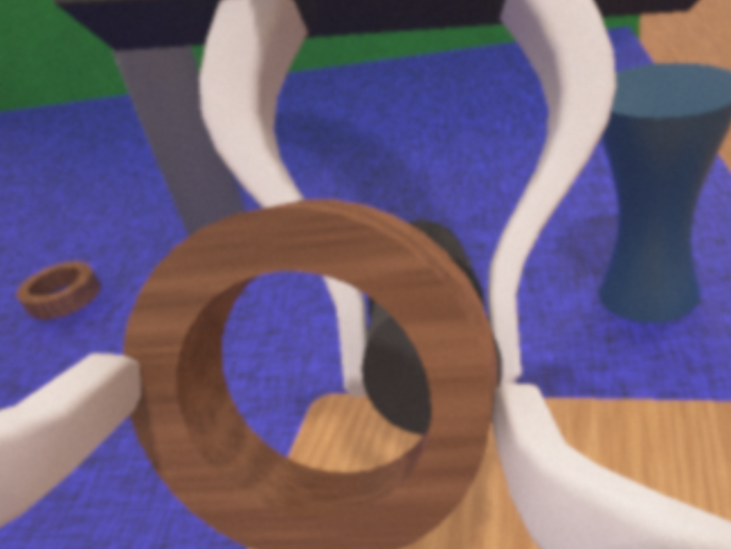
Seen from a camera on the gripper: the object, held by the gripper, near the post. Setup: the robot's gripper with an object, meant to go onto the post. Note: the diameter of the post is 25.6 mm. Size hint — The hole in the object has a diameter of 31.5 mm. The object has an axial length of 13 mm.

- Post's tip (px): (432, 371)
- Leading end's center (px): (331, 369)
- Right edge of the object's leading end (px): (495, 393)
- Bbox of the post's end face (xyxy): [361, 302, 502, 436]
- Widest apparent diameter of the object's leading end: 334 px
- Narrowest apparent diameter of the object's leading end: 301 px
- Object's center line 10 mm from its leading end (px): (308, 394)
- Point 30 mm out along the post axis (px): (439, 443)
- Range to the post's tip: 12.0 cm
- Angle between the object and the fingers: 10°
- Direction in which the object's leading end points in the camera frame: [0.13, -0.32, 0.94]
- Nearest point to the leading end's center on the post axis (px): (438, 431)
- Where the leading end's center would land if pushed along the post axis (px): (348, 320)
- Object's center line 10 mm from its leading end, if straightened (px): (322, 395)
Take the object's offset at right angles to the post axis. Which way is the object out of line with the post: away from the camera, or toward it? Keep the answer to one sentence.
It is out of line toward the camera.
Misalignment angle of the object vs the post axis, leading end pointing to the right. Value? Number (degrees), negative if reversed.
10
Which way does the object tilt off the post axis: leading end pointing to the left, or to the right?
Right
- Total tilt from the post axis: 10°
